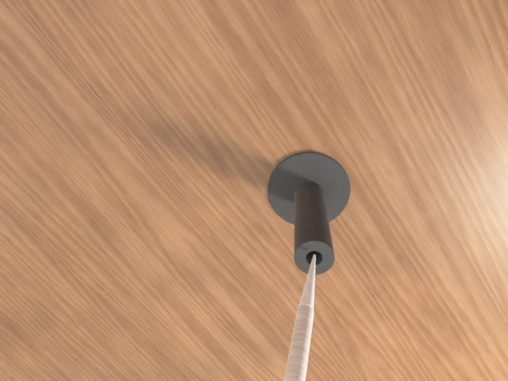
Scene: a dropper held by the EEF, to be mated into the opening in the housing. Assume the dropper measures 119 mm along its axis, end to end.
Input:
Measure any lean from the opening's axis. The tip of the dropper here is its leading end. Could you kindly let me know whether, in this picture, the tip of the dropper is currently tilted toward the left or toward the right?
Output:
The tip is tilted toward the right.
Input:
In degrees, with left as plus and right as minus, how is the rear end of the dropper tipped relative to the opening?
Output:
+7°
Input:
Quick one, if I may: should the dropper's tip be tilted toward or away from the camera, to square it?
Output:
Toward
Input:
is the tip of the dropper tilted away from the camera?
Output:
yes
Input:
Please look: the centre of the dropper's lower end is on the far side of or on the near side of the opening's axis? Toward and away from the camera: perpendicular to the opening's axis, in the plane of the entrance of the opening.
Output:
Near side
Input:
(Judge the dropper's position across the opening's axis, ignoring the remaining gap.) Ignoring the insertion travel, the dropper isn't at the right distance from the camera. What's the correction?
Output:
Move it farther from the camera.
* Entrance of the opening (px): [314, 258]
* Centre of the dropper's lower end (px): [314, 255]
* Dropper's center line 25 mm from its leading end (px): [310, 281]
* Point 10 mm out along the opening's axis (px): [315, 268]
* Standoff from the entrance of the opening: 3.0 mm
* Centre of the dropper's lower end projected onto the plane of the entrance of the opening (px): [314, 252]
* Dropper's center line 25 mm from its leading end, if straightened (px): [316, 283]
